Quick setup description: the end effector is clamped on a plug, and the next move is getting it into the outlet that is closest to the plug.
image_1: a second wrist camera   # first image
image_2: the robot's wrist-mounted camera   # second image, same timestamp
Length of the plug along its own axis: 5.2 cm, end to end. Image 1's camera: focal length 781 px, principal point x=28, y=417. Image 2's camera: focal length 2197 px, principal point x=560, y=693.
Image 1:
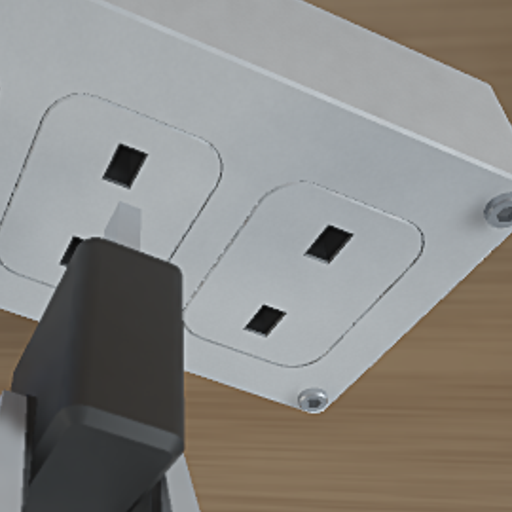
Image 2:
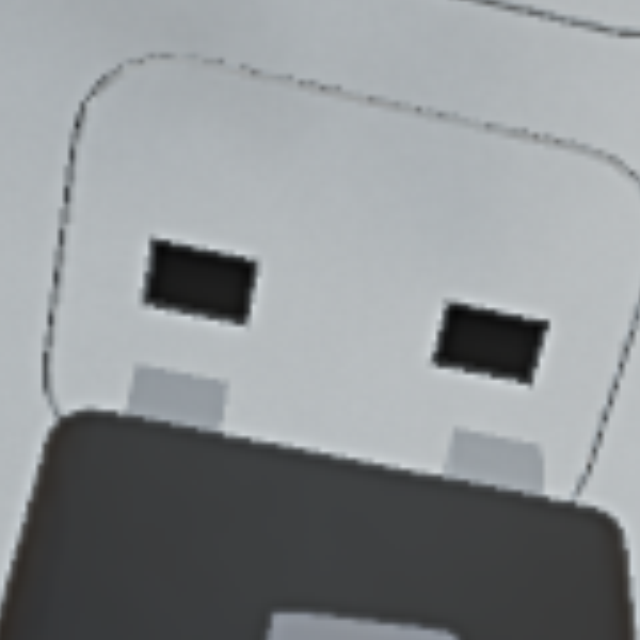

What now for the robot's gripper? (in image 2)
It's lined up and straight, so slide it straight in.
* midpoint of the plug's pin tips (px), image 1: x=97, y=264
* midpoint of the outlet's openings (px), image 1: x=100, y=213
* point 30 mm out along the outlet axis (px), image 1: x=90, y=320
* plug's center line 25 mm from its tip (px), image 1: x=87, y=364
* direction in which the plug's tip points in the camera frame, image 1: [0.12, -0.76, 0.63]
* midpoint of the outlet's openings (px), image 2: x=346, y=313
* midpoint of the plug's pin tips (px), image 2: x=337, y=425
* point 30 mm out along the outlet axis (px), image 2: x=327, y=544
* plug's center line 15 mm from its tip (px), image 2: x=327, y=549
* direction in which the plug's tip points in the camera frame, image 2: [-0.04, -0.63, 0.78]
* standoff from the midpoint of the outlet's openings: 15.3 mm
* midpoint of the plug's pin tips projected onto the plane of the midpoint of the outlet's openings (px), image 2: x=346, y=316
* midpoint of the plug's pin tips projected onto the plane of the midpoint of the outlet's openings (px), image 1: x=101, y=213
